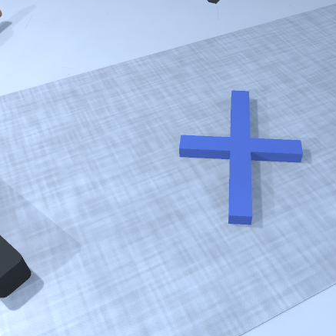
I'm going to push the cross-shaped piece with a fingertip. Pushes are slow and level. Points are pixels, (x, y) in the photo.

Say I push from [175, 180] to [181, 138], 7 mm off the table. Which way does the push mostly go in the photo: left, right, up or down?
up

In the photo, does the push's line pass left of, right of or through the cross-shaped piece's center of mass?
Left of it

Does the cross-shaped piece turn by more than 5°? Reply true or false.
true
